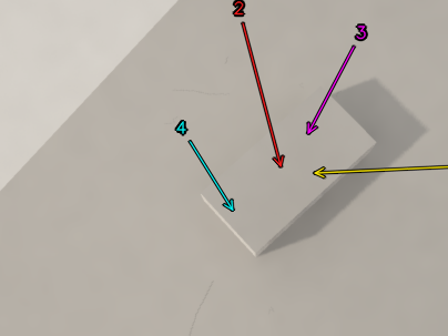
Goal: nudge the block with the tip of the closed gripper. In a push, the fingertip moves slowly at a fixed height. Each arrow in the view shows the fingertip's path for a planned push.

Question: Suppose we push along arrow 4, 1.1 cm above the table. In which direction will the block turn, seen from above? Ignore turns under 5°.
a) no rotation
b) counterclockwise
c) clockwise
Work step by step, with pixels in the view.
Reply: The push goes from (189, 141) to (232, 209).
In the view, it goes mostly down.
The center of mass is at (288, 172).
The push's line passes left of the center of mass.
Pushing down, left of the center of mass, turns it counterclockwise.
Answer: b
